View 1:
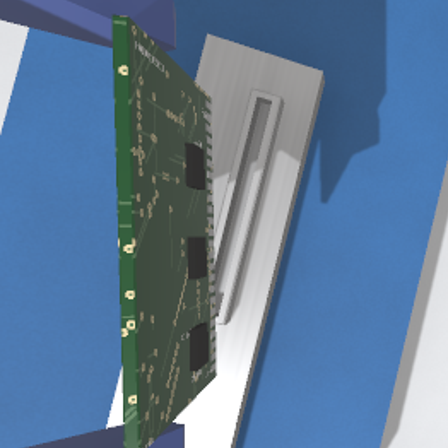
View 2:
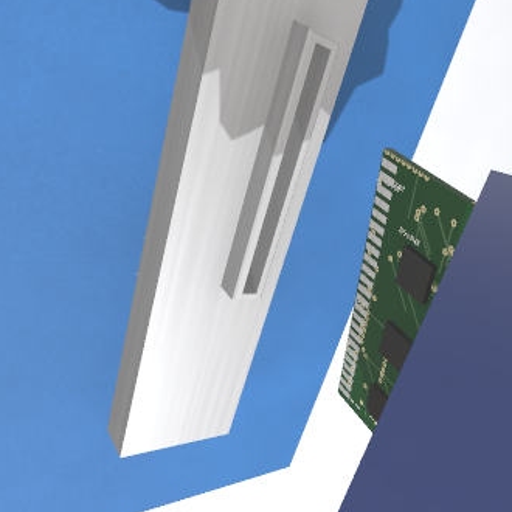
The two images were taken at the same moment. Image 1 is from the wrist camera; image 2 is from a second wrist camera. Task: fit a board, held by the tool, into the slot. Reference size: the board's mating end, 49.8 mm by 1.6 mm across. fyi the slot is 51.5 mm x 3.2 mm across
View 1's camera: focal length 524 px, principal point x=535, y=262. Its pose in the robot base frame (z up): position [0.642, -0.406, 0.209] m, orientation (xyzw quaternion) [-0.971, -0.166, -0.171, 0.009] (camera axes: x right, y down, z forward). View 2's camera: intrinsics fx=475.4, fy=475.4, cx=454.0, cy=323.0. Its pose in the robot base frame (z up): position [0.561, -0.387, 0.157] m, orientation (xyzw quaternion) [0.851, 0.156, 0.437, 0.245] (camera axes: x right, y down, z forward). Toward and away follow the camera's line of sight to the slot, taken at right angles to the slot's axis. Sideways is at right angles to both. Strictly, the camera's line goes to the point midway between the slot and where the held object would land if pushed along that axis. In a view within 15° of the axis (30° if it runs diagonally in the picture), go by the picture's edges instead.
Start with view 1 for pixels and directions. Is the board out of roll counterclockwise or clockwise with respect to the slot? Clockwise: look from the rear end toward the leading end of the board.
Counterclockwise
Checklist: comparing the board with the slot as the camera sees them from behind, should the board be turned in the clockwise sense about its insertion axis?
Yes
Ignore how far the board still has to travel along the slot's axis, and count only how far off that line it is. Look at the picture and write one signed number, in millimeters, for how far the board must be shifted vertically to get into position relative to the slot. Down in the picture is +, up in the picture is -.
-7 mm
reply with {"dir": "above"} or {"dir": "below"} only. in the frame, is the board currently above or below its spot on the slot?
{"dir": "below"}
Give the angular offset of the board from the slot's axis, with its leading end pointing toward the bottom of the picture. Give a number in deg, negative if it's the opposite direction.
-0.5
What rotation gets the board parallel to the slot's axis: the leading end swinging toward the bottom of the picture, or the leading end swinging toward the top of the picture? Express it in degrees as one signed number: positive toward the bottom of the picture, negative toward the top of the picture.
0.5
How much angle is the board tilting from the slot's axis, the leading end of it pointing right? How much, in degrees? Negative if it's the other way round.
0.2
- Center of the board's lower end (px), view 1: x=209, y=238
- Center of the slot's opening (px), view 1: x=237, y=206
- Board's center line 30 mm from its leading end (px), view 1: x=148, y=239
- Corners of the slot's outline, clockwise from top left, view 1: x=257, y=96, x=272, y=100, x=218, y=317, x=202, y=314
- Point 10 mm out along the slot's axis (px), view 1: x=228, y=203
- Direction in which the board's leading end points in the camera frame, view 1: [-0.33, -0.05, 0.94]
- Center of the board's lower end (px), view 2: x=360, y=288
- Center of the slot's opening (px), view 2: x=282, y=182
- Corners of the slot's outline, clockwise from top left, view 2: x=316, y=42, x=331, y=50, x=256, y=294, x=242, y=294
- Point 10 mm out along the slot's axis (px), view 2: x=308, y=204
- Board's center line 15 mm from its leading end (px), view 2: x=412, y=337
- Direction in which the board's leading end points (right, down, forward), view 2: [-0.66, -0.56, 0.50]
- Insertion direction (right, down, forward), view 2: [-0.67, -0.55, 0.50]
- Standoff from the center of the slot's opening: 28 mm
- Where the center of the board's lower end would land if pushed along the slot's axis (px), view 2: x=281, y=217
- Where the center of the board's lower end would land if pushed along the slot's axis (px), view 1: x=240, y=238
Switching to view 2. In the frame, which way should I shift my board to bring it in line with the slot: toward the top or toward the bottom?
top
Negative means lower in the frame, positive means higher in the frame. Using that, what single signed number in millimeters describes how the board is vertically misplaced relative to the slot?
-5 mm
